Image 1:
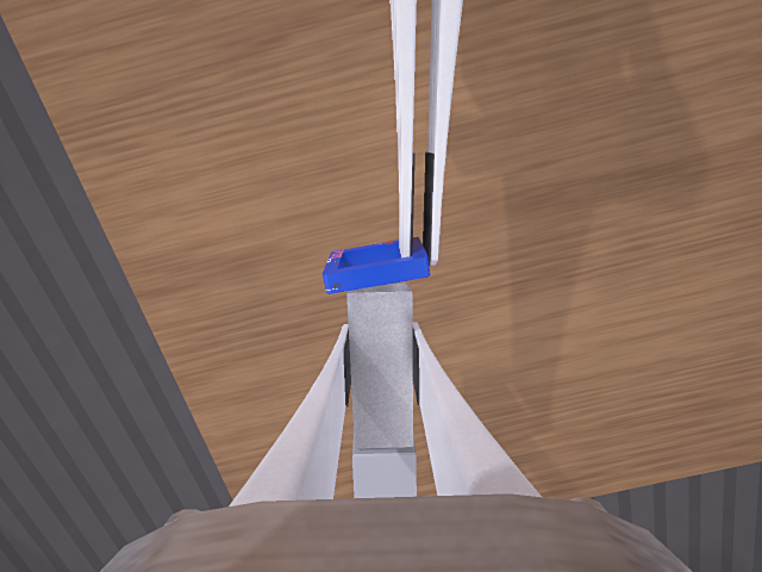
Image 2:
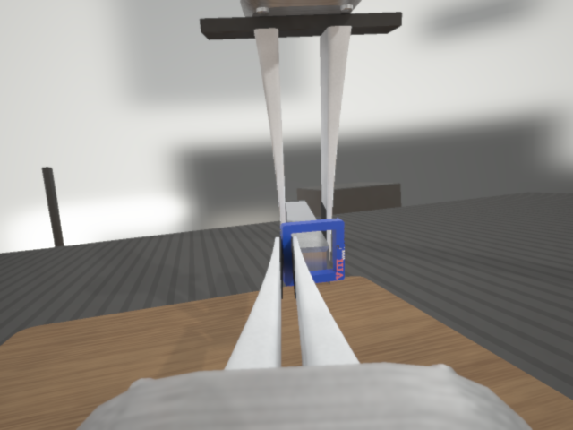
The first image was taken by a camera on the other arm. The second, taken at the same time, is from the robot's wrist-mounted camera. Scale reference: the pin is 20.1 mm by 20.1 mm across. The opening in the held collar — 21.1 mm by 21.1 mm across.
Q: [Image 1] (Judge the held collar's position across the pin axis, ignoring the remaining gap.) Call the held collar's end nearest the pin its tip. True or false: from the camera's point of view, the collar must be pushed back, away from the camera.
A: True
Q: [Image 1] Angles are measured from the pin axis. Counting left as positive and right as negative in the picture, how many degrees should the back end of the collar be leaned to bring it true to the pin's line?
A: -8°
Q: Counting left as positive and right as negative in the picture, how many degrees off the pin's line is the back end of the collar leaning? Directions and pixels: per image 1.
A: 8°
